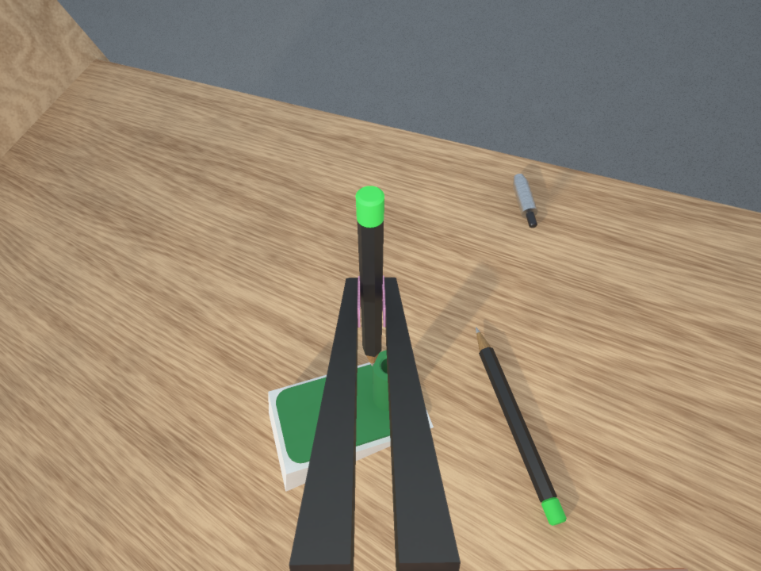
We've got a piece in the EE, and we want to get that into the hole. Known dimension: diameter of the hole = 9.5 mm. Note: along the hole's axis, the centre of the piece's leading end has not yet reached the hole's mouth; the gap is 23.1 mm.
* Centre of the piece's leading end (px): (372, 365)
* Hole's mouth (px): (389, 365)
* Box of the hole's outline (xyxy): [380, 357, 398, 373]
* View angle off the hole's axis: 27°
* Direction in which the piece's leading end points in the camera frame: [0.00, 0.58, 0.81]
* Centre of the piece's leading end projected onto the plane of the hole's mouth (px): (372, 385)
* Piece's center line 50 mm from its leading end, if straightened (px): (371, 309)
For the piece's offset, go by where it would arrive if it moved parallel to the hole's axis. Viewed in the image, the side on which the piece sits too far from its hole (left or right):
Left
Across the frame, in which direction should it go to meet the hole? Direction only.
right
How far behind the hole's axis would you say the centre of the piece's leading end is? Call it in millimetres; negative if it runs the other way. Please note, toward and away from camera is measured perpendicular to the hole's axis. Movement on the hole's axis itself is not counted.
-12.1
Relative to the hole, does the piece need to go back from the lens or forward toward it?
Back from the lens, 12.1 mm.
